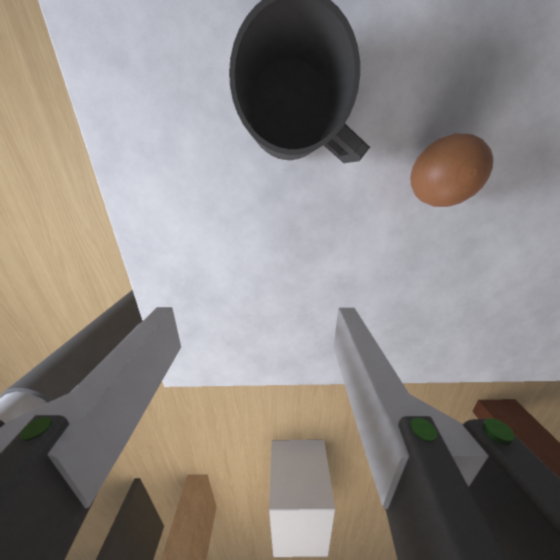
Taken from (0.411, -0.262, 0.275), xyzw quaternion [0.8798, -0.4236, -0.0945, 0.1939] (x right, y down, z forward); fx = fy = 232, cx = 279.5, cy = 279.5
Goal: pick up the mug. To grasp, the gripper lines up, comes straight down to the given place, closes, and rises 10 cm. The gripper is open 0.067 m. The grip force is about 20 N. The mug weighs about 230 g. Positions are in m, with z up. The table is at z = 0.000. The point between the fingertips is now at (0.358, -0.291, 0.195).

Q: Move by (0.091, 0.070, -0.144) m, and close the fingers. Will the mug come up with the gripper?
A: Yes.

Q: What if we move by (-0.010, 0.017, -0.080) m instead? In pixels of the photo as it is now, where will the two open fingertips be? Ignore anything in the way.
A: (194, 258) and (286, 258)

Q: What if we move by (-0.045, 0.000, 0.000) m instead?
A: (132, 388) and (270, 388)

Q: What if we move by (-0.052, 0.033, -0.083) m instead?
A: (150, 284) and (236, 284)

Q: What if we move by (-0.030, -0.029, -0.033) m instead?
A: (217, 350) and (324, 350)
